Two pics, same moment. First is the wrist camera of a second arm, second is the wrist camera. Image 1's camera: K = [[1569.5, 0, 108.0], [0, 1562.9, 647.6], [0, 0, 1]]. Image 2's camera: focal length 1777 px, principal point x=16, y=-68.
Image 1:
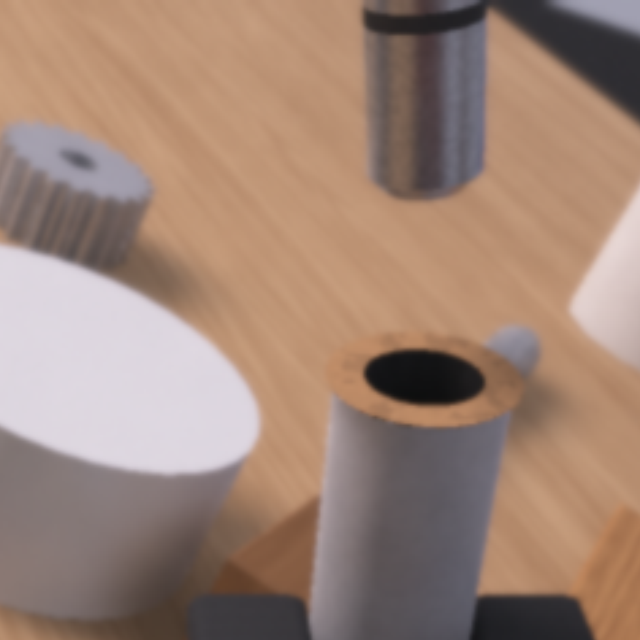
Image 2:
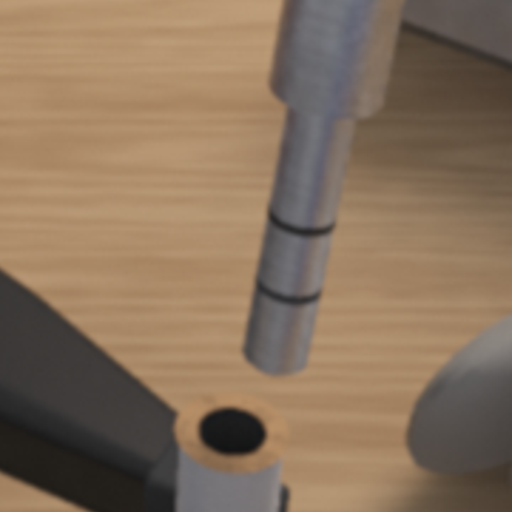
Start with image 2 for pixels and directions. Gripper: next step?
Tilt the grasped plug's back end 5° left and 5° to the near side, pivoting on its tip. Shift the grasped plug 3.5 mm left and 0.6 mm to the far side. Then slide it straight in.
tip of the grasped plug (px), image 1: x=425, y=186
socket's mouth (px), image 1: x=423, y=377
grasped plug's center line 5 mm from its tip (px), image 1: x=424, y=95
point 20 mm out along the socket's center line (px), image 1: x=474, y=19
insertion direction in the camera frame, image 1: [0.00, 0.78, 0.62]
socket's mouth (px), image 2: x=232, y=431
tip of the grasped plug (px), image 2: x=273, y=362
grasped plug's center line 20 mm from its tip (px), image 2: x=307, y=185
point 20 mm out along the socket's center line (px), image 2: x=243, y=273
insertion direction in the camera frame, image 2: [0.01, 0.88, 0.47]
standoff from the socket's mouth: 10.0 mm
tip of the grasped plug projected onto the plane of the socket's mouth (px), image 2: x=266, y=439
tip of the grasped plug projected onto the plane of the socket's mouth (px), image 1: x=403, y=349
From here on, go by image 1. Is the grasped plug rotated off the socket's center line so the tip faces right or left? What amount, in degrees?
7° right
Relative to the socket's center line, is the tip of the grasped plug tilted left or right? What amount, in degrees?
7° right
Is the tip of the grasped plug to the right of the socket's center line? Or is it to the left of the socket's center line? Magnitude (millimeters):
1.4 mm left
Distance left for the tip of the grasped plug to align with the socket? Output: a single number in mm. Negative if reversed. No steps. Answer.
-1.4
